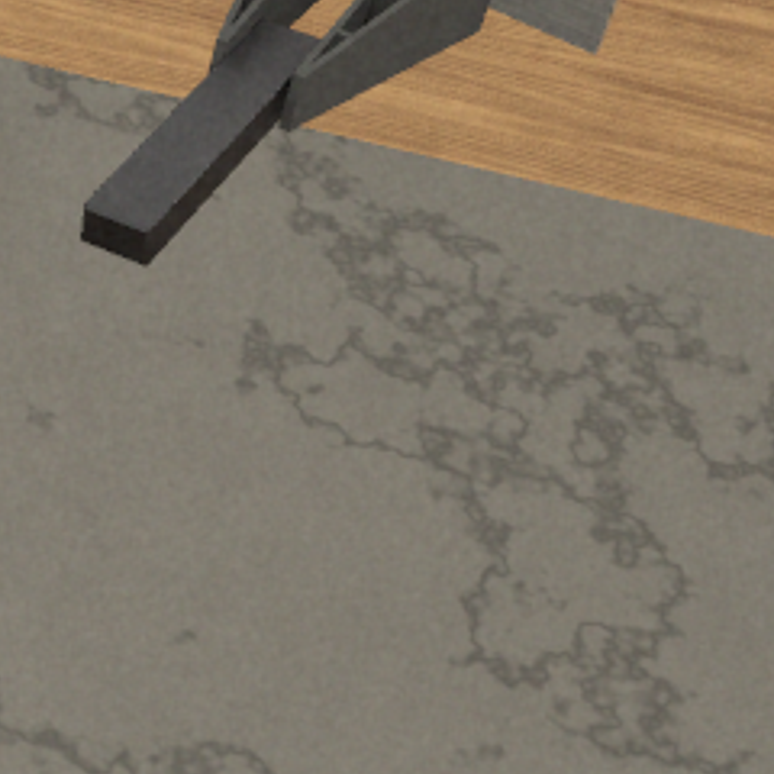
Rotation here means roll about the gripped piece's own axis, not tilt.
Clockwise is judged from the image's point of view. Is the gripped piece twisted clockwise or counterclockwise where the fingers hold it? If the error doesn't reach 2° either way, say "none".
Counterclockwise
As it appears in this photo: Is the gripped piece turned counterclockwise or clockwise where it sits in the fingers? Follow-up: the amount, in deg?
6° counterclockwise
